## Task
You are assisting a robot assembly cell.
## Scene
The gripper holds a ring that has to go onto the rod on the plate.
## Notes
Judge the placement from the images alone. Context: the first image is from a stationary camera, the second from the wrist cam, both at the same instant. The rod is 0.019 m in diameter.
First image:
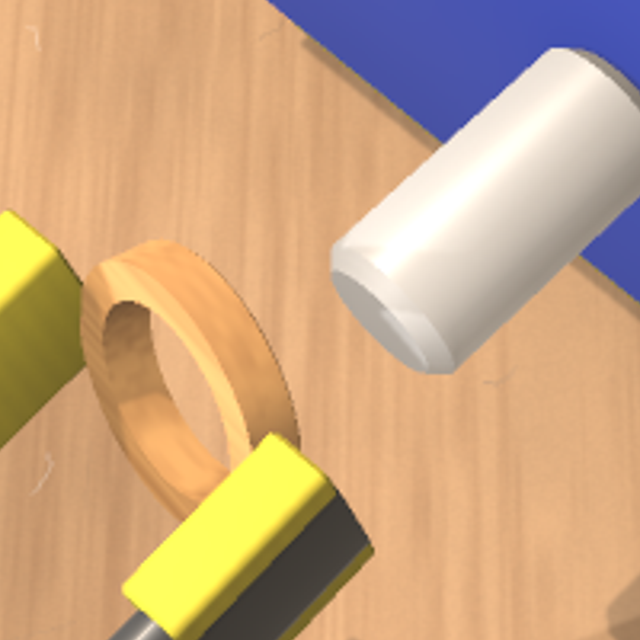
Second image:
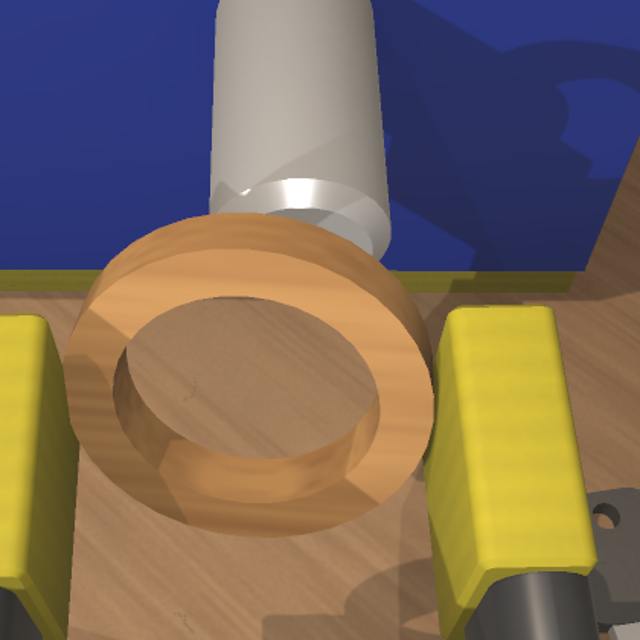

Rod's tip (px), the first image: (379, 322)
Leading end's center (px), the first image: (212, 378)
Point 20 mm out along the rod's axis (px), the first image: (240, 451)
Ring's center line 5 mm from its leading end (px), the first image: (172, 398)
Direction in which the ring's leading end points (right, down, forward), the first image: [0.70, -0.34, 0.63]
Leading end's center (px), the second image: (252, 364)
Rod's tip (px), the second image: (300, 253)
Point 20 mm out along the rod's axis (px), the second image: (304, 426)
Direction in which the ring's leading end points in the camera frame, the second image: [0.11, -0.56, 0.82]
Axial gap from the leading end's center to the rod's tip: 17.6 mm
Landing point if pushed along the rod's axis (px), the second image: (253, 209)
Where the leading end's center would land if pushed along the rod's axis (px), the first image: (337, 265)

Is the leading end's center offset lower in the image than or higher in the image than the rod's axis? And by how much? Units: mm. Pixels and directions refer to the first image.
Higher, 7.6 mm

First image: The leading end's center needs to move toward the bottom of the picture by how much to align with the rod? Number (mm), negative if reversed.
7.6

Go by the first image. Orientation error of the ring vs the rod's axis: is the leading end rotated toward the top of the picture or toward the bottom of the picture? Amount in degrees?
Down, 14.7°

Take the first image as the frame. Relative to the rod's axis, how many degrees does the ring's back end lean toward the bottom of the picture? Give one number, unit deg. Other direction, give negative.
-14.7

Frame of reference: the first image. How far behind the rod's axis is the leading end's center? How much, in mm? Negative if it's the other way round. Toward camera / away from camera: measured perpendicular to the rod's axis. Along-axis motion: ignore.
-4.1

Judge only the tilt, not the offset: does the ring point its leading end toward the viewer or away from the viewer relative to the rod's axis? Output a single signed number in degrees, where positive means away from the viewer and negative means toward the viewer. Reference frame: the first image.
15.5
